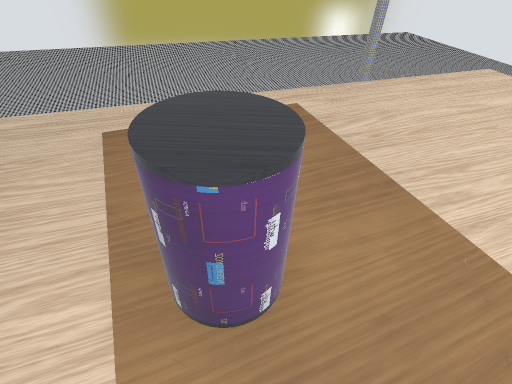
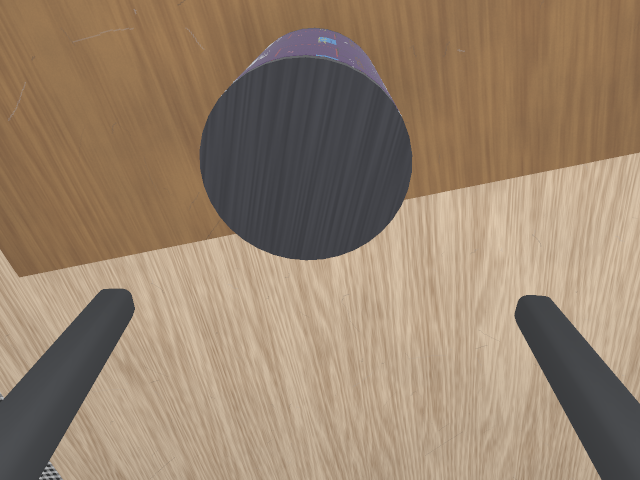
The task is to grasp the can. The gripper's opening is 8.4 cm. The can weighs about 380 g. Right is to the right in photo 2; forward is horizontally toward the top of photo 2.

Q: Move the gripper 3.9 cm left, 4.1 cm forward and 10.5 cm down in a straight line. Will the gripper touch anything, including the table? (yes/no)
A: yes
